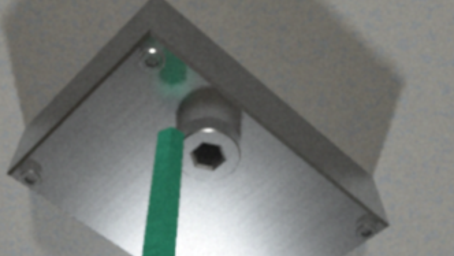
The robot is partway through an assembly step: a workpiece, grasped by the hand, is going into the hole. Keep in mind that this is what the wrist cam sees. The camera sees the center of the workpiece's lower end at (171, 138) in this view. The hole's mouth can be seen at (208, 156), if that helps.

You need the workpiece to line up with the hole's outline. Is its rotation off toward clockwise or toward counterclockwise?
It's off toward clockwise.
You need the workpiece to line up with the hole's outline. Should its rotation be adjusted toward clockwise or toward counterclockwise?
It should be adjusted toward counterclockwise.
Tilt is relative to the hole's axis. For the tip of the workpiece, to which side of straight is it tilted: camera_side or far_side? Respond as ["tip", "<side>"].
["tip", "far_side"]
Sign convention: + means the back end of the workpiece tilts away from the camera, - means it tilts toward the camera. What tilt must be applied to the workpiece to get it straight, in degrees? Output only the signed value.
+2
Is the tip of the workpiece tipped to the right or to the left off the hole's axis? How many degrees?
1° right
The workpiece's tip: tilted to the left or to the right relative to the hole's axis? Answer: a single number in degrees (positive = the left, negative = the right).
-1
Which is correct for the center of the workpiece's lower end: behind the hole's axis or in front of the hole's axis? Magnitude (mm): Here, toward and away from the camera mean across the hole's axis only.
7.3 mm in front
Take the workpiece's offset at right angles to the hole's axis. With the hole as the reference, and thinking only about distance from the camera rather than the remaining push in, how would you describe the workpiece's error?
Closer to the camera than the target
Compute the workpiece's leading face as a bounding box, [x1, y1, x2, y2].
[159, 127, 182, 148]
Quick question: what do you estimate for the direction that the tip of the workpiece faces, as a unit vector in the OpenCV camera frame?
[0.03, -0.50, 0.87]
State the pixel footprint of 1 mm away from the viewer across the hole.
3.0
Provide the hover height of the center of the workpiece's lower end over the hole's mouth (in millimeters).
2.1
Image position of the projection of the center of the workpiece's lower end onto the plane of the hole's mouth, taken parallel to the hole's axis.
(171, 133)
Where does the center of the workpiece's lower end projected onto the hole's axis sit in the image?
(208, 161)
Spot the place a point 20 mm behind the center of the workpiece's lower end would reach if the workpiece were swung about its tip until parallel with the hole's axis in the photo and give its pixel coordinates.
(167, 189)
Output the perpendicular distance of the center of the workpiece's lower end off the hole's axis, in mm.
12.3
